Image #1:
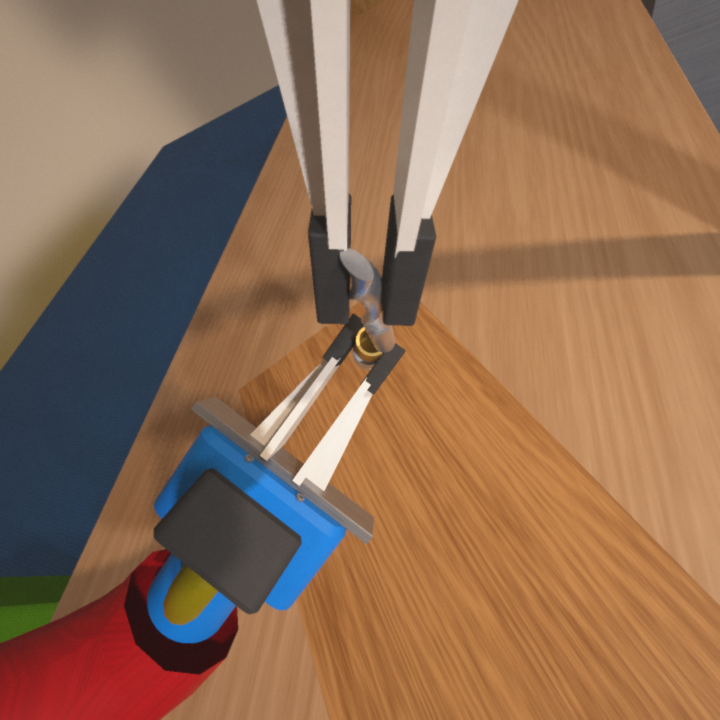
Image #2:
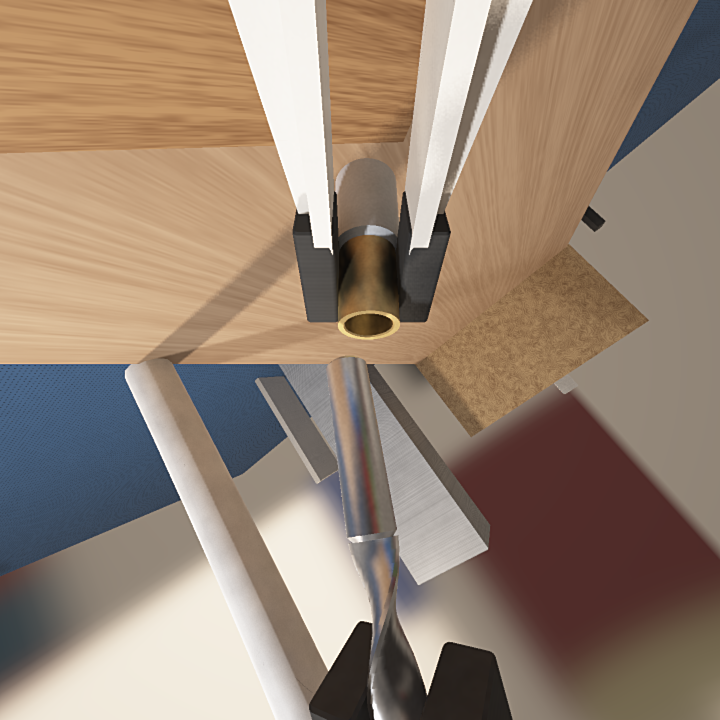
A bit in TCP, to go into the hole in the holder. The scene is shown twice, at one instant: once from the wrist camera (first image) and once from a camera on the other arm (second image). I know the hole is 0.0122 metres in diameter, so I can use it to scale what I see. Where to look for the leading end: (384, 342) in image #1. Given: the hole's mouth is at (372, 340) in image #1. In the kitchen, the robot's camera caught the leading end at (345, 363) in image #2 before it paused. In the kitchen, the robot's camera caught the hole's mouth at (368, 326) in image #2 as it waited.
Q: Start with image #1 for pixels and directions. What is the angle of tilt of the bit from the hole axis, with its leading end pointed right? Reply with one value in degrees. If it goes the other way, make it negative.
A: 10
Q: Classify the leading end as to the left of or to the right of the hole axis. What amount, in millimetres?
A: 5.1 mm right
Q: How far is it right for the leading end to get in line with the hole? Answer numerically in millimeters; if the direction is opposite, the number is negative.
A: -5.1
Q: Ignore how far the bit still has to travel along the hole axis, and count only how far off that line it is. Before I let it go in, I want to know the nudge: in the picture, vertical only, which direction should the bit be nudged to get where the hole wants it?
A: Up
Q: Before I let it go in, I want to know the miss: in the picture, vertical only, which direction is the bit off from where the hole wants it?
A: Down
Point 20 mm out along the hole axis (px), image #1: (374, 331)
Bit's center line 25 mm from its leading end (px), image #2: (361, 468)
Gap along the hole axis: 9.8 mm
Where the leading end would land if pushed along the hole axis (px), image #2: (346, 327)
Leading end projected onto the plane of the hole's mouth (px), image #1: (382, 346)
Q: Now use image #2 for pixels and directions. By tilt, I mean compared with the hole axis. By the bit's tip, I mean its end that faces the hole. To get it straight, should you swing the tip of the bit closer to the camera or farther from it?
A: closer
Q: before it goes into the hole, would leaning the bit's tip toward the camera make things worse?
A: no
